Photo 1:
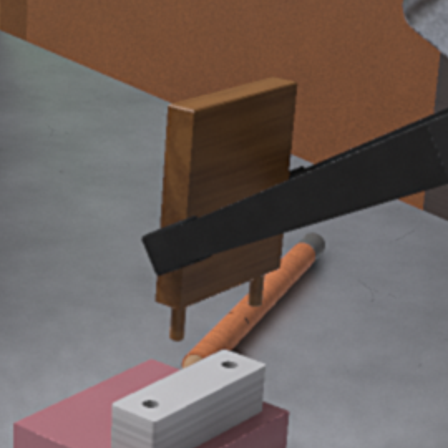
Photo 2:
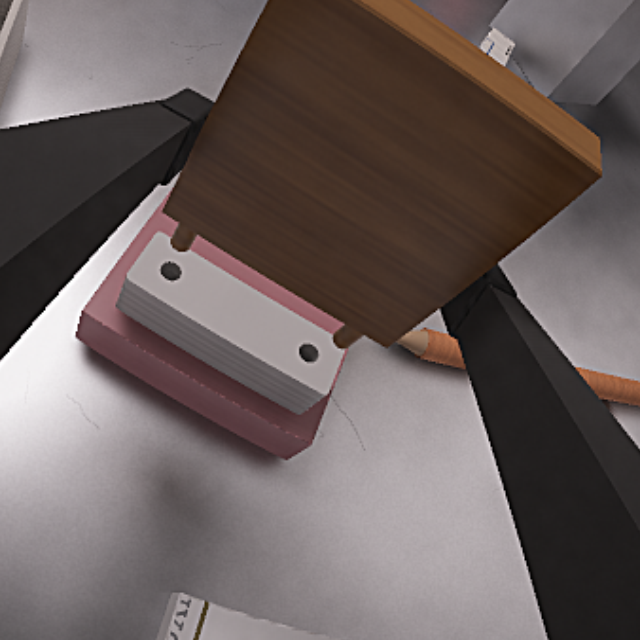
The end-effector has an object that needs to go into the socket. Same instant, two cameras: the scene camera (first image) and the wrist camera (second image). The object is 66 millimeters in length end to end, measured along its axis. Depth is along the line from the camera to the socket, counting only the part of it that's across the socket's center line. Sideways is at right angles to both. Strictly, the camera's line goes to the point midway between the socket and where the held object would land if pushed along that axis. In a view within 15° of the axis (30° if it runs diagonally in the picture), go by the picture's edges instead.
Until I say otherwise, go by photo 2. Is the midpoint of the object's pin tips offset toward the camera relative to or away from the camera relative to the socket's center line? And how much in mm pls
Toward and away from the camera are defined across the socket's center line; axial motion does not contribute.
7.5 mm toward
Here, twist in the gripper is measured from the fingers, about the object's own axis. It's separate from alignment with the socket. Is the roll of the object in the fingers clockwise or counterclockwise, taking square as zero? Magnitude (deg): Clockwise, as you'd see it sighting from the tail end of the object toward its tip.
3 deg clockwise
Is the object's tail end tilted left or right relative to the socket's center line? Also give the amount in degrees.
2 deg right
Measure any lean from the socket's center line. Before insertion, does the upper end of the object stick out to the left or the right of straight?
right
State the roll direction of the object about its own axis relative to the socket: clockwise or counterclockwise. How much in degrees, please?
1 deg counterclockwise
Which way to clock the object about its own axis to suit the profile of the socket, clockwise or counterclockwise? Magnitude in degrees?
1 deg clockwise
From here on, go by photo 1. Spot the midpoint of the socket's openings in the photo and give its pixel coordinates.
(191, 383)
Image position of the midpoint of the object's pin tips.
(216, 321)
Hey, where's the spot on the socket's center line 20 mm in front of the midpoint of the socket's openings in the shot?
(194, 320)
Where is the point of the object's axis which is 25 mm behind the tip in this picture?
(223, 237)
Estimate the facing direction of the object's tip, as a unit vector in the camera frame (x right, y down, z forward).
[-0.03, 0.94, 0.35]
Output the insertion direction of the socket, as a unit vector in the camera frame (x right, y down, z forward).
[-0.01, 0.93, 0.37]
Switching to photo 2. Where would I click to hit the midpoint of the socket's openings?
(240, 313)
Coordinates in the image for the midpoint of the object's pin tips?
(260, 294)
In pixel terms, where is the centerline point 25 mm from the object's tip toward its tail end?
(317, 226)
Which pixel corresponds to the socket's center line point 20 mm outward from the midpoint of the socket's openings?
(271, 270)
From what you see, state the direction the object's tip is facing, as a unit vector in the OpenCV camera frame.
[-0.46, 0.58, 0.68]
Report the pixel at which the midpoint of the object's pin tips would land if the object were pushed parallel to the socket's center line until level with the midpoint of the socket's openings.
(227, 338)
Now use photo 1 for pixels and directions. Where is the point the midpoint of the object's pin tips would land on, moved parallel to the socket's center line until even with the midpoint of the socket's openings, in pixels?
(212, 391)
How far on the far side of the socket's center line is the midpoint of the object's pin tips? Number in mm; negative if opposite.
-4.4
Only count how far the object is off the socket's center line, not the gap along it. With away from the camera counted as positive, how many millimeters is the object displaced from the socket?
-4.4 mm
